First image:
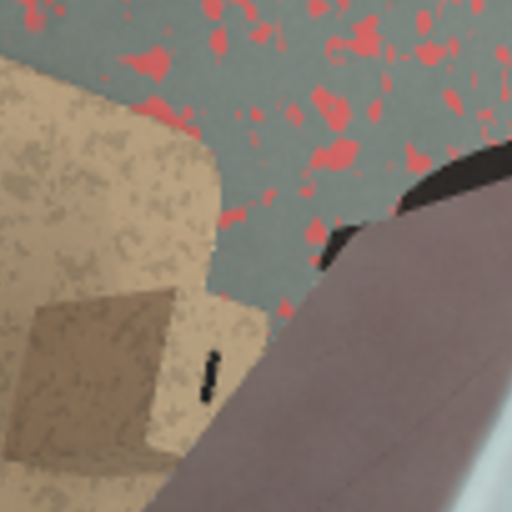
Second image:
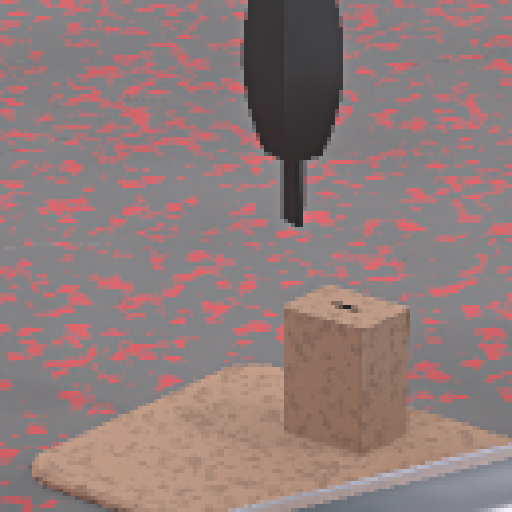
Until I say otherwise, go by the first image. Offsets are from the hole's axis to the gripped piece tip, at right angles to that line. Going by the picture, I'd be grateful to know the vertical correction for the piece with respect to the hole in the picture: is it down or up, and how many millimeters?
Down, 10.6 mm
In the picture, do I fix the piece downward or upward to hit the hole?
Fix it downward in the picture.
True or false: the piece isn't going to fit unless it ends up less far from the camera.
True
